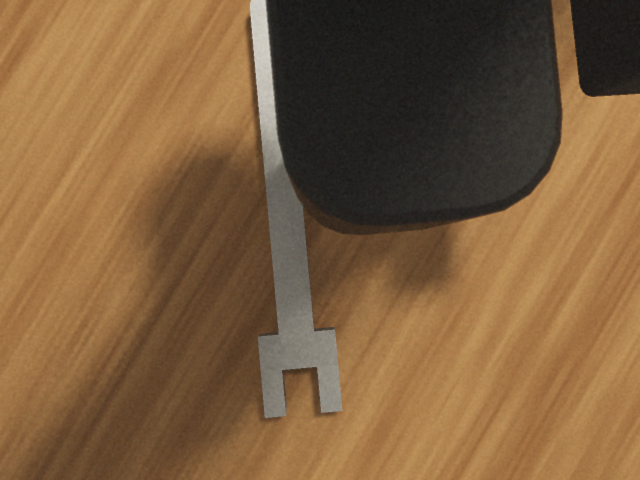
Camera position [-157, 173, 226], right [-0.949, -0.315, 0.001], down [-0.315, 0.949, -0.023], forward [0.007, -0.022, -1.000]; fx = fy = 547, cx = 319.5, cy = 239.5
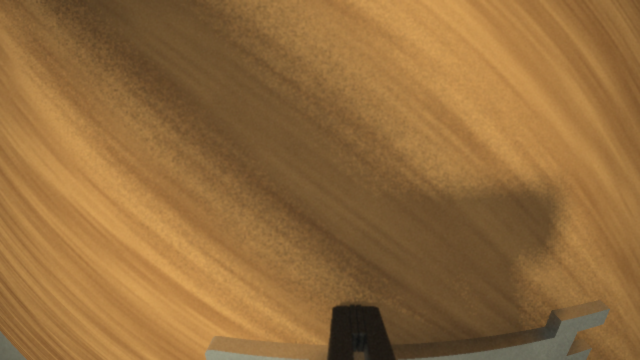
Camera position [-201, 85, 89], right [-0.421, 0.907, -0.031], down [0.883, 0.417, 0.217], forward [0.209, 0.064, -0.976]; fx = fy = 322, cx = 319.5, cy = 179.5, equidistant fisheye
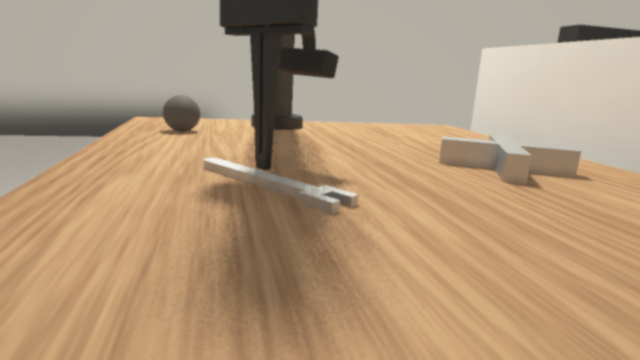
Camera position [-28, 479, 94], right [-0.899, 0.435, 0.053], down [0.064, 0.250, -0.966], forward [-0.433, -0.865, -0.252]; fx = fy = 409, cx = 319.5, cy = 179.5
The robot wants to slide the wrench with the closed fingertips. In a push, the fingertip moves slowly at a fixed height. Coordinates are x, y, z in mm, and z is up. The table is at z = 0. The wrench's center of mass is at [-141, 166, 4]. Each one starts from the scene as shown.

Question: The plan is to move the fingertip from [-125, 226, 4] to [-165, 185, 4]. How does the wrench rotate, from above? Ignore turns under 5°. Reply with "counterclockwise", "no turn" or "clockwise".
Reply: counterclockwise

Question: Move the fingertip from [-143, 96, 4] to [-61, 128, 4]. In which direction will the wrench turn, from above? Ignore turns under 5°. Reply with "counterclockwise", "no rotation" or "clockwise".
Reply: counterclockwise

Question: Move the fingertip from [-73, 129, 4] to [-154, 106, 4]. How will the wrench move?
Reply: It slides, and turns clockwise by about 25° (seen from above).

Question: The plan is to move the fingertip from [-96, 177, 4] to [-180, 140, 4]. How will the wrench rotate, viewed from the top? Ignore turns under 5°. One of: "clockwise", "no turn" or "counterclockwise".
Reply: clockwise

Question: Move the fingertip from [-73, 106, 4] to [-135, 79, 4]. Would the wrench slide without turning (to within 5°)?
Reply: No.

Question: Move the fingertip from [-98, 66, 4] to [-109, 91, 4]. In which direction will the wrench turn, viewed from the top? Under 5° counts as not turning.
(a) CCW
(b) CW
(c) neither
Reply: c

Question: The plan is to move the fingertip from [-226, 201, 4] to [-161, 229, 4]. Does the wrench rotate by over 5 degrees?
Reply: Yes.

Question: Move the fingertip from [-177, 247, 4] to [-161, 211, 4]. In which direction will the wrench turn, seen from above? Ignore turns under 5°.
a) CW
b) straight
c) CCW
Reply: b
